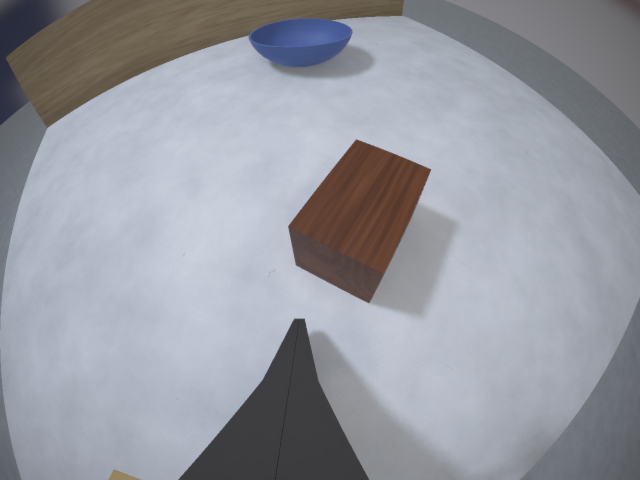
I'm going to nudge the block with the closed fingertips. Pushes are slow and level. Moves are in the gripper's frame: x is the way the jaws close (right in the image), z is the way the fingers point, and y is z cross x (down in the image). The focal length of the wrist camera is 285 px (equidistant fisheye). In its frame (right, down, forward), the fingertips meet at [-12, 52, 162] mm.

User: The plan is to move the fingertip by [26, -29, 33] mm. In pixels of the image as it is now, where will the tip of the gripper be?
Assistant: [341, 261]

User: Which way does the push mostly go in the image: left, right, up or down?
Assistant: up

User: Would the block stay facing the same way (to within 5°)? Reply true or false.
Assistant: true

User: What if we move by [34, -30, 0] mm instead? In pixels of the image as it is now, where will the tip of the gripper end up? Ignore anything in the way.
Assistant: [359, 282]

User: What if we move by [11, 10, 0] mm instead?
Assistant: [318, 340]
